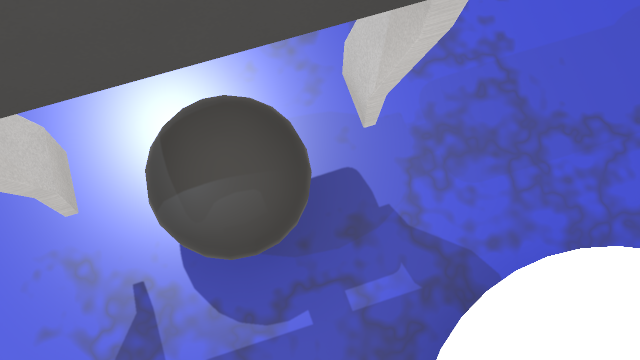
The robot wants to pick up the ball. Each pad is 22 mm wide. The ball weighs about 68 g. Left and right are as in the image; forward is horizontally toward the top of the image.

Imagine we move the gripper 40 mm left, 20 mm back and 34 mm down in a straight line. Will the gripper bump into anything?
Yes.
